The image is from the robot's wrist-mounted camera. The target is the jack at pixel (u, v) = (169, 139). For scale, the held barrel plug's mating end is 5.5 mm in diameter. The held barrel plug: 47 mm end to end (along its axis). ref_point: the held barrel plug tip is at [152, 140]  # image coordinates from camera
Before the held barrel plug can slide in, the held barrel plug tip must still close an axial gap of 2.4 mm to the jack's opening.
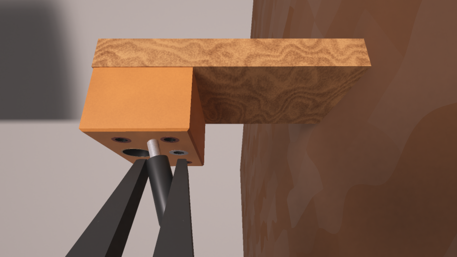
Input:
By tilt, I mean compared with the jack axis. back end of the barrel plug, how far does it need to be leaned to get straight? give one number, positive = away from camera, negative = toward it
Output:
+12°
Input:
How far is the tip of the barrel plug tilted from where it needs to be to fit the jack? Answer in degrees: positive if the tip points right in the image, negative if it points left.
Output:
-17°
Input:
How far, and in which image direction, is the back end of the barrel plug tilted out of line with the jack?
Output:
17° to the right
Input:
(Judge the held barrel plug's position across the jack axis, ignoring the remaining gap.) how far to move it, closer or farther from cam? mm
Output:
farther, 3.4 mm
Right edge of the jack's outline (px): [175, 140]
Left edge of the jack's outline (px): [163, 139]
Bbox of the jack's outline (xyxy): [163, 137, 175, 141]
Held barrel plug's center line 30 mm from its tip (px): [166, 198]
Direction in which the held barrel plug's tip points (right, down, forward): [-0.35, -0.82, 0.45]
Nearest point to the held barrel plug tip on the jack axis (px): [169, 144]
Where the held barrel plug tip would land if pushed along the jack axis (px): [152, 136]
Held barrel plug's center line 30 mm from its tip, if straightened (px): [144, 203]
